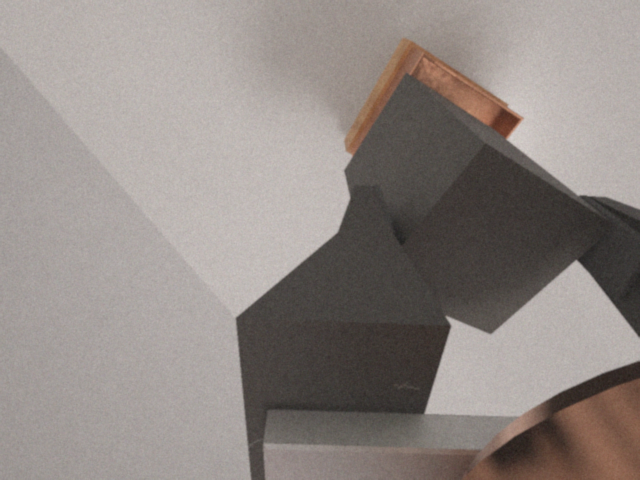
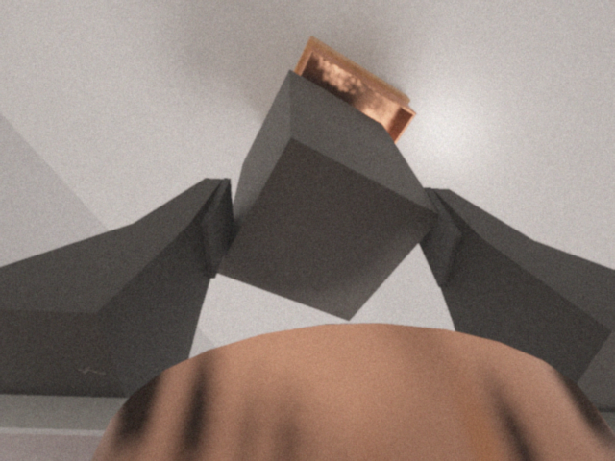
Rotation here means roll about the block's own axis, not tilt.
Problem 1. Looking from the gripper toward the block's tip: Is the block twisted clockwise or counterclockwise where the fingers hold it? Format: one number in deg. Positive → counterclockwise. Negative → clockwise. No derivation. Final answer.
-26.8
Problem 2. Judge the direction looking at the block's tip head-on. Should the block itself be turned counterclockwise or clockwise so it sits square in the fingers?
clockwise
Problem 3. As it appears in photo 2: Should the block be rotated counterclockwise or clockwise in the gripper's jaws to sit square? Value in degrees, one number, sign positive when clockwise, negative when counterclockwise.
-26.8
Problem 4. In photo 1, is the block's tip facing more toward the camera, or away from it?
away
